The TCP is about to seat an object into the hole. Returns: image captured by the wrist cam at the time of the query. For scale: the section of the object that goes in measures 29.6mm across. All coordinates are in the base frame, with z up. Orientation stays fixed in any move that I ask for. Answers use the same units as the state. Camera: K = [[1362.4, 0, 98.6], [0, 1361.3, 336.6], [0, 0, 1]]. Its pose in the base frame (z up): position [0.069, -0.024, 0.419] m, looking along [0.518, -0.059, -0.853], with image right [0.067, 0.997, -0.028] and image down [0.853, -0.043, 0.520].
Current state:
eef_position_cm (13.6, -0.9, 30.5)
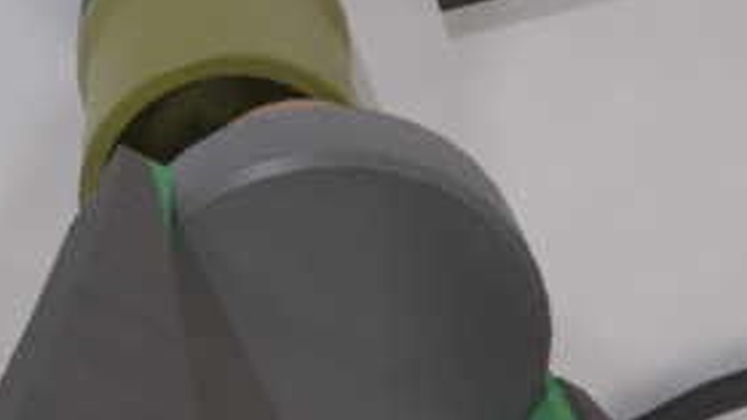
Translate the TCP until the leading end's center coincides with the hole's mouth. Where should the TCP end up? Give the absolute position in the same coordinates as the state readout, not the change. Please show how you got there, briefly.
Now at (13.6, -0.9, 30.5)
Move by (0.0, -0.8, -0.2)
x: 13.6 + 0.0 = 13.6
y: -0.9 - 0.8 = -1.7
z: 30.5 - 0.2 = 30.3
Final answer: (13.6, -1.7, 30.3)
